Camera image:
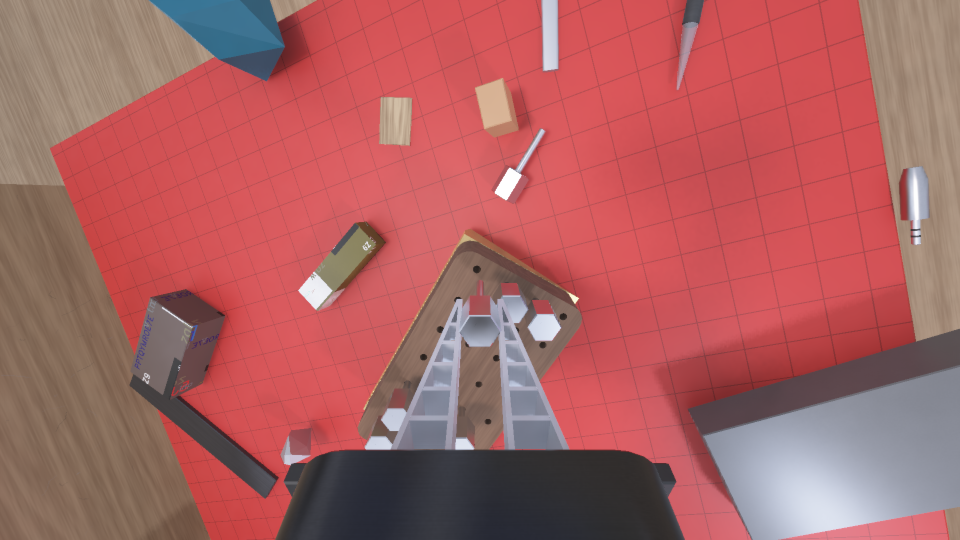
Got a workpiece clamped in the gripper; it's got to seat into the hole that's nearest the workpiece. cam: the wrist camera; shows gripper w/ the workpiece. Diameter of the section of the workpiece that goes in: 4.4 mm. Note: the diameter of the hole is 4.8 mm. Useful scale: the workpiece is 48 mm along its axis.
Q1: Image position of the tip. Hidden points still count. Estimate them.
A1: (480, 283)
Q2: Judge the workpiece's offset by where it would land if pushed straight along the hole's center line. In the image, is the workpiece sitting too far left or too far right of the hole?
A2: Right
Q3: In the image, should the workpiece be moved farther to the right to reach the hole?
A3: No
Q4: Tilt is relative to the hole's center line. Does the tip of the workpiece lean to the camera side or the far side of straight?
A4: It leans to the camera side, by 4°.
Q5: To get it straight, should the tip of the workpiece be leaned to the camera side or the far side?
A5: Lean it 4° to the far side.
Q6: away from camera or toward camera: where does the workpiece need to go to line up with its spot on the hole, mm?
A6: toward camera, 1 mm
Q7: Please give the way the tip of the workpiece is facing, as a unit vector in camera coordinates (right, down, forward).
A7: [0.00, -0.38, 0.92]
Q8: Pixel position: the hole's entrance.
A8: (476, 269)
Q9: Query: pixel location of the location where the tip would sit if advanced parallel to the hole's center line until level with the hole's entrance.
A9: (480, 271)
